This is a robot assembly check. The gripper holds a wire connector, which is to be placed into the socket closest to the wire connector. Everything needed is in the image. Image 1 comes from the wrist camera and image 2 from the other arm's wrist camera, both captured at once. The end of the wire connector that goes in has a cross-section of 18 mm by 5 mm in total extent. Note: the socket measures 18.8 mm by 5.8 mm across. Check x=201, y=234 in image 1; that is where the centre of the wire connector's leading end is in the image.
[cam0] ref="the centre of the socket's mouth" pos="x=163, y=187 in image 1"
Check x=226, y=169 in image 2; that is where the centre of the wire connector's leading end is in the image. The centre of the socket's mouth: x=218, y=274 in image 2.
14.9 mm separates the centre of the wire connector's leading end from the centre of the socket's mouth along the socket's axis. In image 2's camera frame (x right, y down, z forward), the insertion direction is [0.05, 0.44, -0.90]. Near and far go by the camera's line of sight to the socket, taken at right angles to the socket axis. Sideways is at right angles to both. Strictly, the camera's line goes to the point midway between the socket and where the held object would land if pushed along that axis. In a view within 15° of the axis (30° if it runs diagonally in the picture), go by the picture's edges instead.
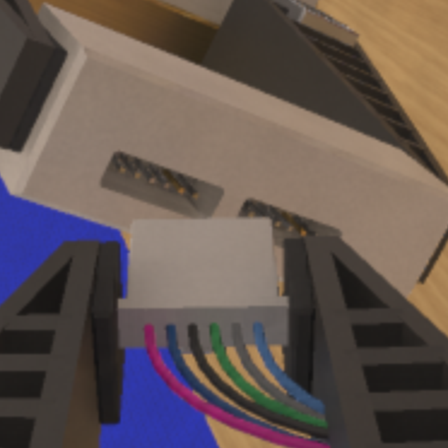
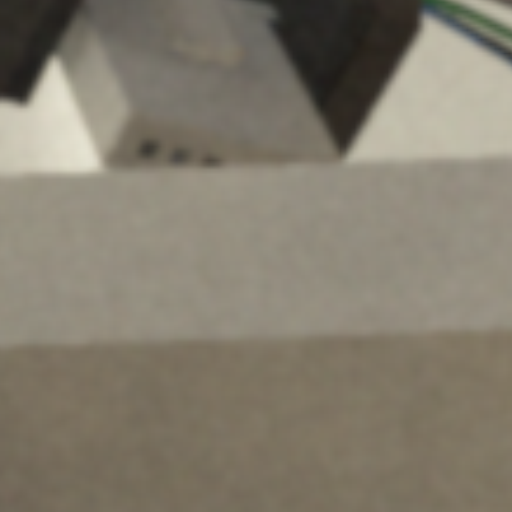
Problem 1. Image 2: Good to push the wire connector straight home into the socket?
Not yet. Tilt the wire connector's tail end 19° right and 9° to the far side, pivoting on its leading end. Roll it 30° clockwise, as seen from its tail end. Then guide it straight in.
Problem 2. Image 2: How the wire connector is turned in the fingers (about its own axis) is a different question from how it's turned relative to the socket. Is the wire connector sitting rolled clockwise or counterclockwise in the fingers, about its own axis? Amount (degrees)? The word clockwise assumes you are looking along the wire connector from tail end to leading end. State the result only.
0°
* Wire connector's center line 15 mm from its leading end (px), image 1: x=202, y=295
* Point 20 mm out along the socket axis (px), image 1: x=216, y=252
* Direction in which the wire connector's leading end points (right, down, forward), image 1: [-0.01, -0.43, 0.90]
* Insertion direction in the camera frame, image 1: [-0.36, -0.39, 0.85]
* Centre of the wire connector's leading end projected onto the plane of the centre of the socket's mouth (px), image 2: x=218, y=274
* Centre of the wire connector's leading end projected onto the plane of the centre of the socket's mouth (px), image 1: x=163, y=187
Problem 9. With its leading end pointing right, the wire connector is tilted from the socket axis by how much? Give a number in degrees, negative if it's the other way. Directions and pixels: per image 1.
18
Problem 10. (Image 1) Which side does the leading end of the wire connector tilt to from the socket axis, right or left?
Right
